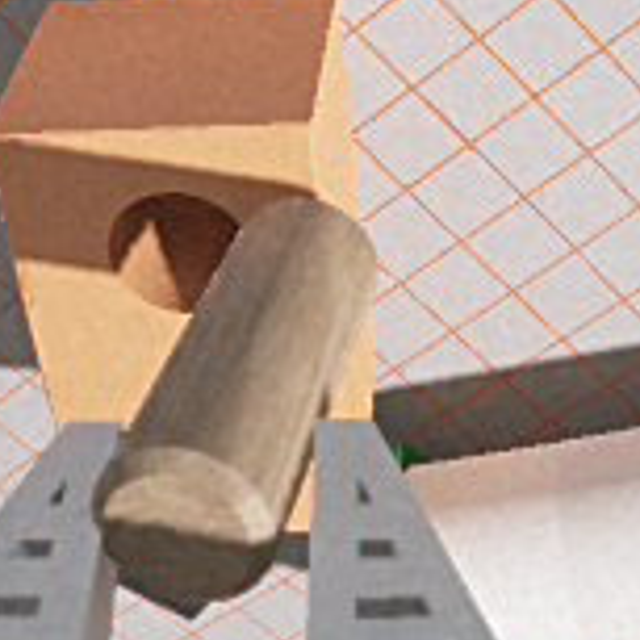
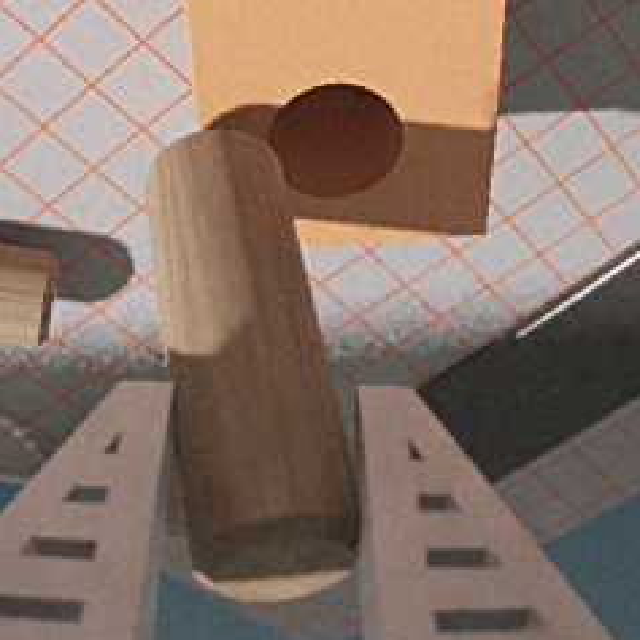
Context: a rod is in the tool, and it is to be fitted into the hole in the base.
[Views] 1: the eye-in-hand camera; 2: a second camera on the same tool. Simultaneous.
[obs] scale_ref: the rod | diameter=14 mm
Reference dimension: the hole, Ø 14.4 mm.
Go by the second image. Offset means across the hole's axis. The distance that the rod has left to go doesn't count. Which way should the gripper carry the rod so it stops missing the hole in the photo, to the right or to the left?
It should carry it to the right.
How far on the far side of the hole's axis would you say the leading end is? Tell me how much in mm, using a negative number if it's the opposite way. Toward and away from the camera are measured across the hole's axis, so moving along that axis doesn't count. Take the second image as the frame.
0
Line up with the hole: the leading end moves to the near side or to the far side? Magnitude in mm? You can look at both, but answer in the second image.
0 mm
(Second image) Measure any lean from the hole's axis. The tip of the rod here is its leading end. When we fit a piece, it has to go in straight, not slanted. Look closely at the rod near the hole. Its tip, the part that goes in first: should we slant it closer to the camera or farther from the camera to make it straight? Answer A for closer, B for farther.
B
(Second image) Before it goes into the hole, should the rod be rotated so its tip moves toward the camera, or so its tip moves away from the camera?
It should be rotated so its tip moves away from the camera.
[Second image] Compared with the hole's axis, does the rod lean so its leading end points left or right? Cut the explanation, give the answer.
Left
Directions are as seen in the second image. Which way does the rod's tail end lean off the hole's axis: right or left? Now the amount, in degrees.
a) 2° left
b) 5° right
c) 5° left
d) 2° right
b
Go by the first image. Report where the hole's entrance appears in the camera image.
(180, 254)
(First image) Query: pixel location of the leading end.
(309, 258)
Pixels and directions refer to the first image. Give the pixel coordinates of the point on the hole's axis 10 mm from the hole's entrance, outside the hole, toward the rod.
(162, 318)
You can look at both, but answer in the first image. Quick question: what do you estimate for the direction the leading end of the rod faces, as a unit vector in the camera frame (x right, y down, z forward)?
[0.18, -0.42, 0.89]
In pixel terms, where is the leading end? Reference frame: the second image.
(211, 171)
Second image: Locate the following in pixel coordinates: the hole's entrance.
(335, 142)
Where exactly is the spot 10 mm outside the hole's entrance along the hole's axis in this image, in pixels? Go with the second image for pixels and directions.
(346, 200)
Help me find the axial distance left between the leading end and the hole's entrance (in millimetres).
2 mm
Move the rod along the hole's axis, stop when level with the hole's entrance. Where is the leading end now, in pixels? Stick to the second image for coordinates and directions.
(211, 158)
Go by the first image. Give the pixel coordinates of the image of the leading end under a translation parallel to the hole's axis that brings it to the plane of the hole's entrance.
(311, 243)
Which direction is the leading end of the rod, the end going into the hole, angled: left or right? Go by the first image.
right
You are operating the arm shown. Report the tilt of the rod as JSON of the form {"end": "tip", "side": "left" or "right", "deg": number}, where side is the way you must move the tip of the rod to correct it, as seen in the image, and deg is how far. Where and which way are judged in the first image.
{"end": "tip", "side": "left", "deg": 8}
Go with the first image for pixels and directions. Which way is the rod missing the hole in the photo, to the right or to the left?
It's missing it to the right.
